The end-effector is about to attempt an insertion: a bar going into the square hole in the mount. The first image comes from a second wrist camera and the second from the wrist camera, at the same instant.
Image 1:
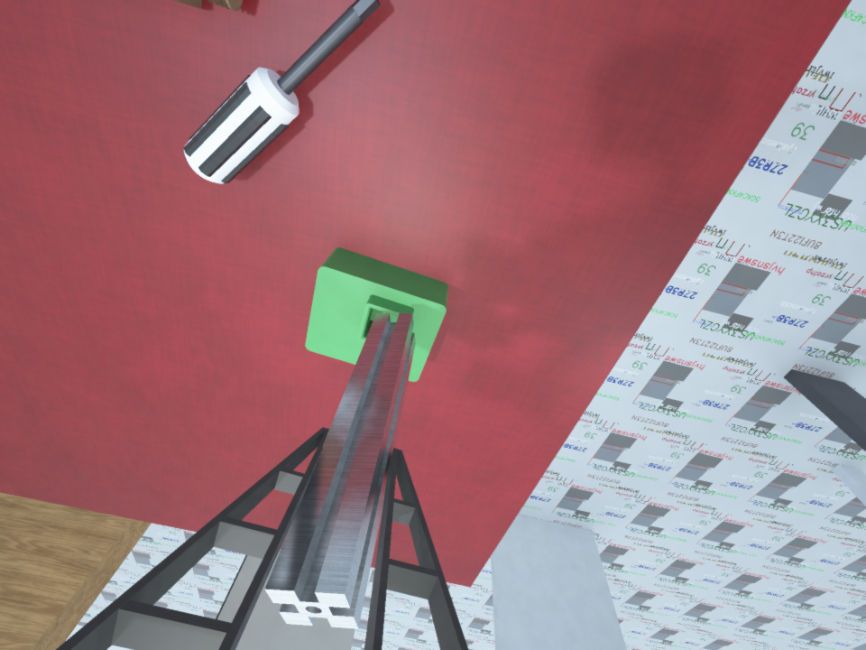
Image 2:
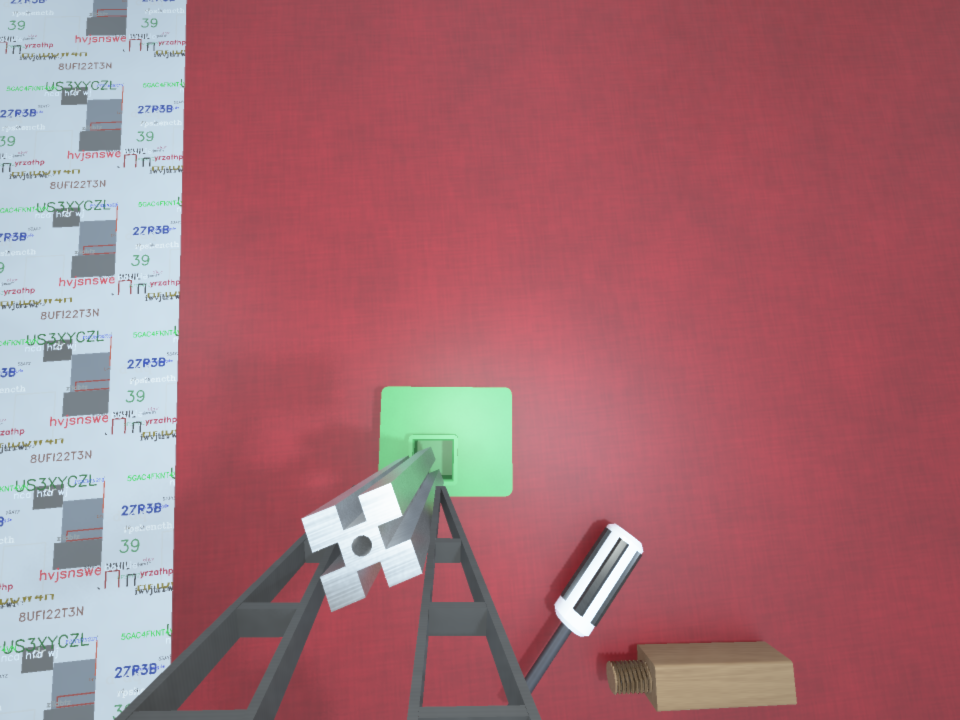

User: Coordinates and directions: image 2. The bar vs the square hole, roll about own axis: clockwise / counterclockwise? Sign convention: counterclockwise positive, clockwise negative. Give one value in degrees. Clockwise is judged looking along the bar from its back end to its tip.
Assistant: +21
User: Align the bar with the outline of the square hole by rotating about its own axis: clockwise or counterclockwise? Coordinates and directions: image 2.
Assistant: clockwise
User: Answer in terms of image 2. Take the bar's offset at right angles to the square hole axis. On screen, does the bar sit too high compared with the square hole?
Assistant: No
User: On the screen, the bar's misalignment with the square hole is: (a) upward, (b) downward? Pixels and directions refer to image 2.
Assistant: (b) downward
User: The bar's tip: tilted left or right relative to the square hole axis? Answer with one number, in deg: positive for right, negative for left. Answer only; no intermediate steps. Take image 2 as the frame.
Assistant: 0
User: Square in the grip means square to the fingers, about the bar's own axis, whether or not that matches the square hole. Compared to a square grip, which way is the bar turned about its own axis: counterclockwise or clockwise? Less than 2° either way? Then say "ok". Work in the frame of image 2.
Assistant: counterclockwise
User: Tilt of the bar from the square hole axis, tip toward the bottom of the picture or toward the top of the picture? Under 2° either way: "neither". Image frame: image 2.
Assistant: neither
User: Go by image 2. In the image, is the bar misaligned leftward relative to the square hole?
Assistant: Yes
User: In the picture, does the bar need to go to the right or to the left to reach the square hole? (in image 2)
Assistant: It needs to go to the right.
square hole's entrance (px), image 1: [383, 329]
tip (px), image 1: [396, 328]
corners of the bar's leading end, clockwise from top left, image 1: [376, 313], [412, 313], [415, 343], [381, 343]
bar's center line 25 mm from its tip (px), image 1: [388, 356]
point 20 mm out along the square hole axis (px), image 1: [376, 349]
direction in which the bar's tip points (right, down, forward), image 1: [0.08, -0.53, 0.84]
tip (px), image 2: [419, 471]
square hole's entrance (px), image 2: [432, 460]
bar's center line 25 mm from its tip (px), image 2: [414, 477]
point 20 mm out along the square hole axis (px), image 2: [430, 463]
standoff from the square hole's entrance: 4 mm
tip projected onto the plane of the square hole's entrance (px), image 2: [420, 470]
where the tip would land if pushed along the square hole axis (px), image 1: [397, 324]
